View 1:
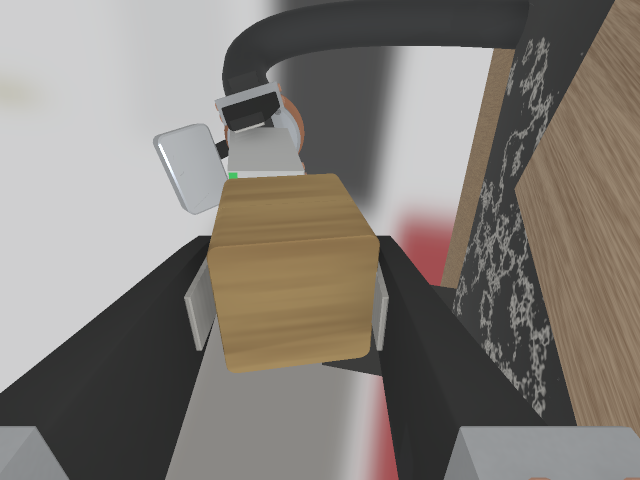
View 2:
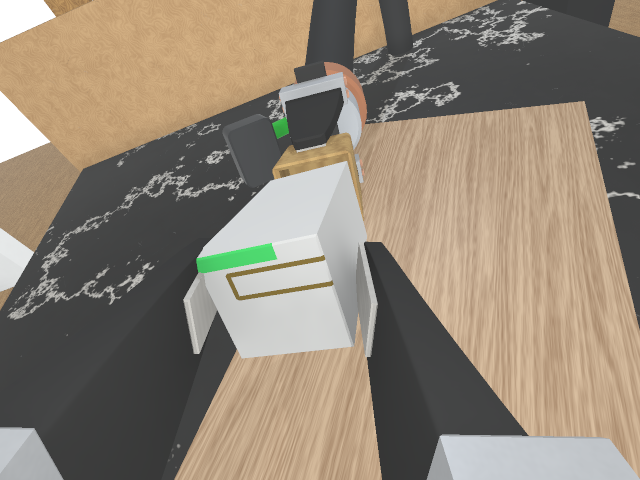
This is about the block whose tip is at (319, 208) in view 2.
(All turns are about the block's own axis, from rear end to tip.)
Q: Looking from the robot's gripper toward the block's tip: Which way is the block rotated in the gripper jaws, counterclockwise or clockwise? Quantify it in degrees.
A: 18° counterclockwise

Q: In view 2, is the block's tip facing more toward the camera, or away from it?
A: Away

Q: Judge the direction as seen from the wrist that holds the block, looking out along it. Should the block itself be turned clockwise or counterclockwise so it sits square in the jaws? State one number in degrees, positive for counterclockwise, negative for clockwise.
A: -18

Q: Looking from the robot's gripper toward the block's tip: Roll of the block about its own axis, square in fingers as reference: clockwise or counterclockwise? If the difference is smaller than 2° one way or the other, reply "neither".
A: Counterclockwise
